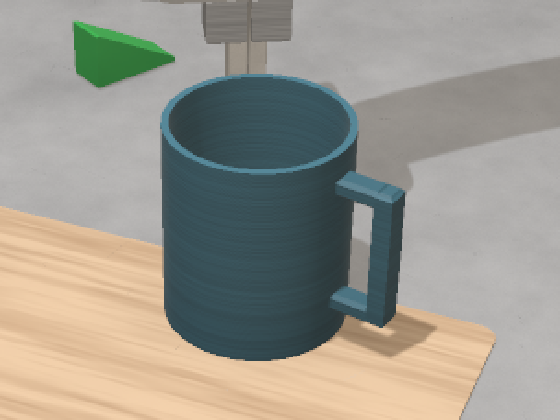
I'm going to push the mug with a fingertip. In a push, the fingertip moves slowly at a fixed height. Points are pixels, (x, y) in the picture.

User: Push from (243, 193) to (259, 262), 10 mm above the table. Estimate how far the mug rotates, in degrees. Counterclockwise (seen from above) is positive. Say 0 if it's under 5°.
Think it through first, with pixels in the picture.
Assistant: In the picture, it goes mostly down.
The center of mass is at (267, 233). Projected to the push's height, it's at (266, 291).
The push's line passes through the center of mass.
Pushing down, through the center of mass, slides it with almost no turn.
Answer: 0
